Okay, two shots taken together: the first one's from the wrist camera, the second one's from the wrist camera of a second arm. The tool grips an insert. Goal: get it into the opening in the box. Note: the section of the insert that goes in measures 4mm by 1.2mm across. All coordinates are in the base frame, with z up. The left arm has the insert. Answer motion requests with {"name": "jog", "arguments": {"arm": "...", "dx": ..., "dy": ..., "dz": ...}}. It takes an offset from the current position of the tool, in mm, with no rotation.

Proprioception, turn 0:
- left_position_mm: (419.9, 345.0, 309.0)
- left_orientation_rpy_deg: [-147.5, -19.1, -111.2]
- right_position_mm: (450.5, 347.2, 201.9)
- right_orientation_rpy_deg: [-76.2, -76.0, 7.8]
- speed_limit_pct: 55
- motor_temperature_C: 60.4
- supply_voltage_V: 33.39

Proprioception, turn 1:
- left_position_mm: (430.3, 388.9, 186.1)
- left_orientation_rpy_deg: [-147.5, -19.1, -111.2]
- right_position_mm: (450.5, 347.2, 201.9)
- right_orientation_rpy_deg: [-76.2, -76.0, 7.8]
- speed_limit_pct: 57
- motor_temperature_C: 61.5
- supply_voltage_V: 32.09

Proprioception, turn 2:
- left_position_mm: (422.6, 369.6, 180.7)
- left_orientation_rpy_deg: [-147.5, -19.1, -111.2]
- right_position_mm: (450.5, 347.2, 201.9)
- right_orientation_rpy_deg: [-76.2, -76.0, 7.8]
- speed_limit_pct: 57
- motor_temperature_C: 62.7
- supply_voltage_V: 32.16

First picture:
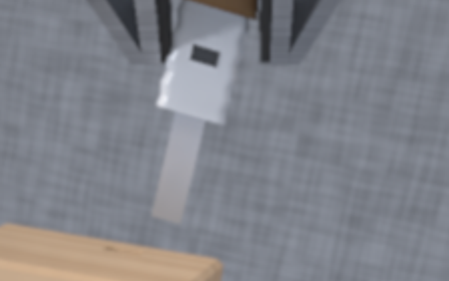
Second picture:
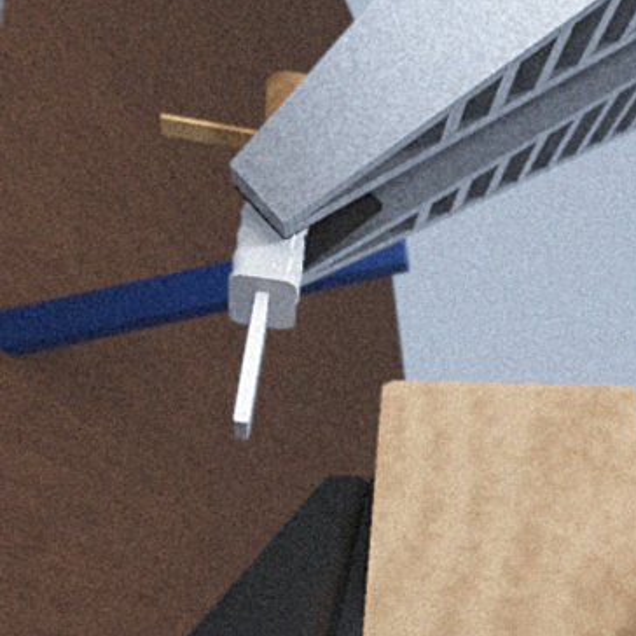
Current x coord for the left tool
422.6

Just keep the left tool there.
{"name": "jog", "arguments": {"arm": "left", "dx": 0.0, "dy": 0.0, "dz": 0.0}}

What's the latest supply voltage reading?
32.16 V
